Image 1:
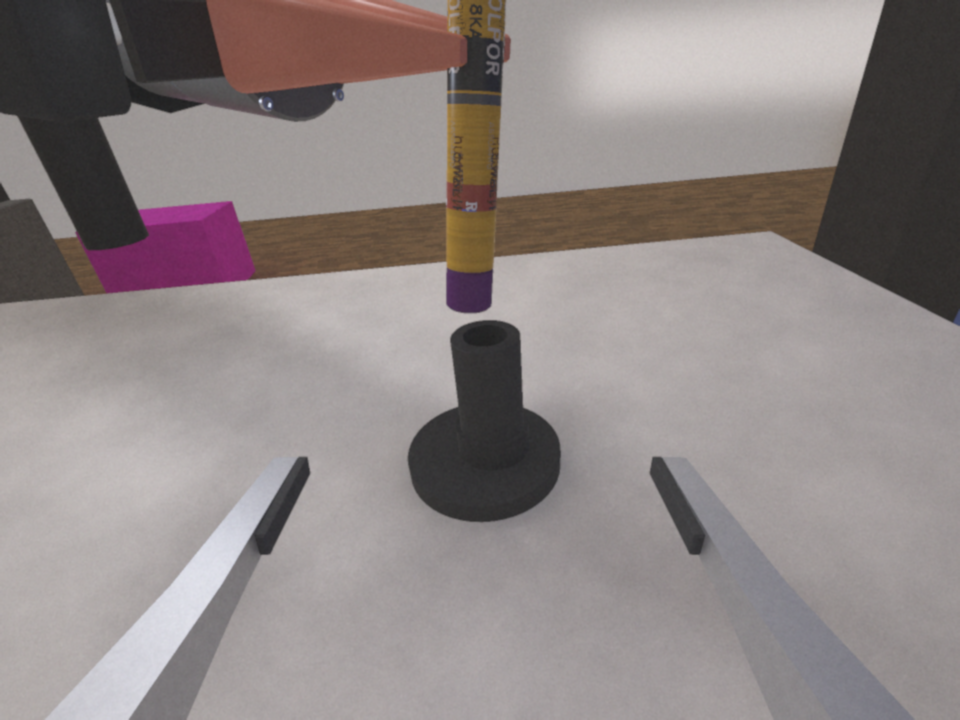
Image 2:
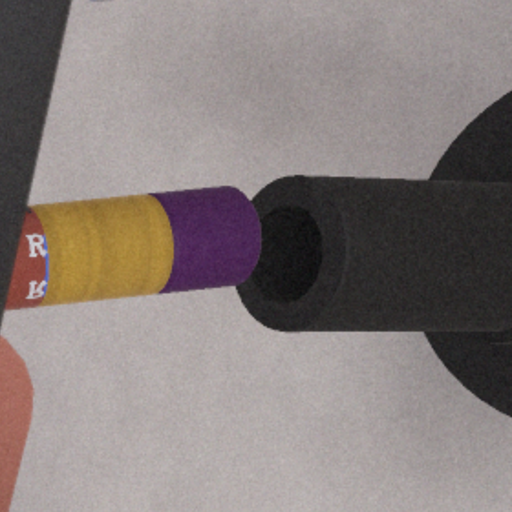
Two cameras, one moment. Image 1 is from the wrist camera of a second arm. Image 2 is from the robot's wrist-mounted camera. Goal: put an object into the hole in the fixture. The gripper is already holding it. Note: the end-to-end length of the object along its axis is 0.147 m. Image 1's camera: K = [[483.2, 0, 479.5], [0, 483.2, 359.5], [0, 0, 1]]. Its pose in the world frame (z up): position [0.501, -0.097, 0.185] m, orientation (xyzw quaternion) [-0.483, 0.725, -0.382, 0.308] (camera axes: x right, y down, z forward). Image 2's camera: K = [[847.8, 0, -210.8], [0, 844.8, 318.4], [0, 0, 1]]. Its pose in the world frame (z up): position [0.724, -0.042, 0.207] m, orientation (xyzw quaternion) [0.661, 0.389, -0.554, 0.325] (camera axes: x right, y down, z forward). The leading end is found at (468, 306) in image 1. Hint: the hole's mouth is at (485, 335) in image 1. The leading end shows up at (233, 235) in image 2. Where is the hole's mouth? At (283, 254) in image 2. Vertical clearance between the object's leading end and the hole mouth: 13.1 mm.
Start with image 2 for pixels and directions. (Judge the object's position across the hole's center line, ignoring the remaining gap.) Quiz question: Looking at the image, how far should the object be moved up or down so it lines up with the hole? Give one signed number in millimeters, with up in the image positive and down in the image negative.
-3 mm
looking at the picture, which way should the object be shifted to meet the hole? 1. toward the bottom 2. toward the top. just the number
1
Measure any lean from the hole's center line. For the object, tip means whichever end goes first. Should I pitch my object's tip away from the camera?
Yes.
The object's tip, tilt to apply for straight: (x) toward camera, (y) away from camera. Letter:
y
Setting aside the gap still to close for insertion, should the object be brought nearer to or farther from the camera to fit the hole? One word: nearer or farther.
farther
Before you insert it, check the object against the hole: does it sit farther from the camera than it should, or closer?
Closer
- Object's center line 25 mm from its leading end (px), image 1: (470, 236)
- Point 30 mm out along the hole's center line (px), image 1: (478, 258)
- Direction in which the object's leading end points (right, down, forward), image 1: [-0.04, 0.90, 0.44]
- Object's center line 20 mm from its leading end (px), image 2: (114, 247)
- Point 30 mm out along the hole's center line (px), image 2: (121, 251)
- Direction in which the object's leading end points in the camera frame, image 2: [0.99, -0.11, 0.08]
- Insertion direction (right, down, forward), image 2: [0.98, 0.00, 0.18]
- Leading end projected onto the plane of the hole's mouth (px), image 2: (304, 237)
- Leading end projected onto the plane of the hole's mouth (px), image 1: (471, 338)
